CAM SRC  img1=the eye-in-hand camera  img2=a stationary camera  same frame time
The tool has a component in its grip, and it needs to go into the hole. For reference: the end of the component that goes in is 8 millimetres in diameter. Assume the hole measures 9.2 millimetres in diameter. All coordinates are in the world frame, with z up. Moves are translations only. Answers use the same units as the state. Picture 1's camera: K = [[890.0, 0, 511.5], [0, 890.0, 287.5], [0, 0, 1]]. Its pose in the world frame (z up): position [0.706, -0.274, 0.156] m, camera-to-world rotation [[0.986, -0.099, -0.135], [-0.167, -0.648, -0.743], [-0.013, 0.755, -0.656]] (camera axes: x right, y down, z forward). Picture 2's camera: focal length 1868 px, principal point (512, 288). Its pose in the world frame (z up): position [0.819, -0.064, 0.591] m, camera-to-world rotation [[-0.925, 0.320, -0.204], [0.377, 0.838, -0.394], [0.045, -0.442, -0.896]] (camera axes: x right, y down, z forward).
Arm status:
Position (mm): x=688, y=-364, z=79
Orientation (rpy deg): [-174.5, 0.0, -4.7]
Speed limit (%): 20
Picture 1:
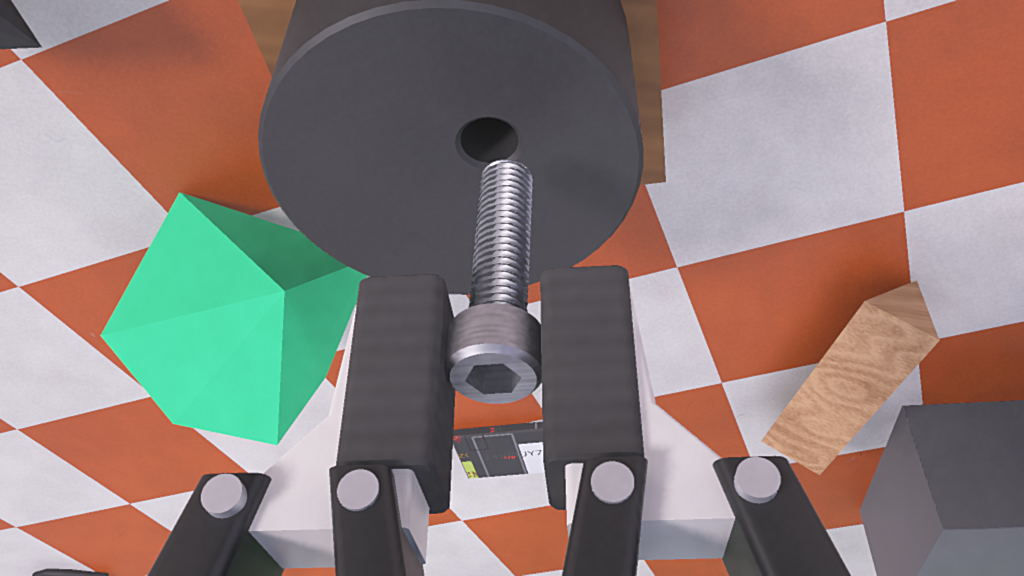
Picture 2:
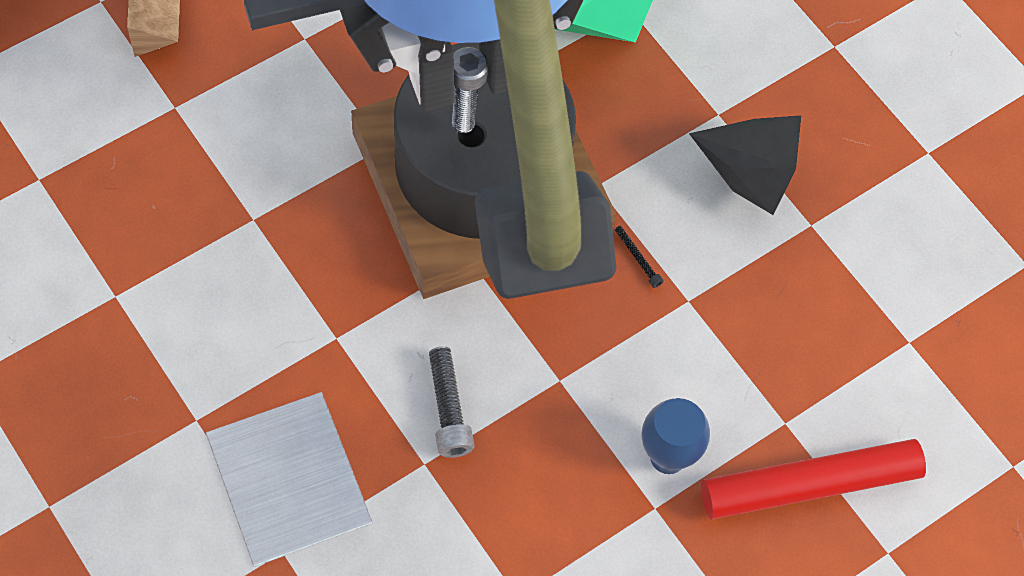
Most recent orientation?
[-174.5, 0.0, -4.7]
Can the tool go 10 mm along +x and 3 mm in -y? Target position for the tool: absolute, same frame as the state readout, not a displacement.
x=698, y=-367, z=79
